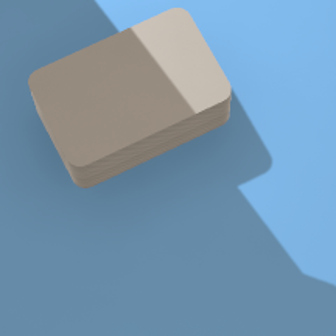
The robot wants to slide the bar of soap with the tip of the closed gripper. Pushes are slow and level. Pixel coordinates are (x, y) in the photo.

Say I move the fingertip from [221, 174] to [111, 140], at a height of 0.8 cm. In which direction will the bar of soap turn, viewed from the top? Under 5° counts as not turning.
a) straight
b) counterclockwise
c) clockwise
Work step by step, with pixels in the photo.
In the photo, it goes mostly left.
The center of mass is at [131, 98]. Projected to the push's height, it's at [131, 103].
The push's line passes below the center of mass.
Pushing left, below the center of mass, turns it clockwise.
Answer: c
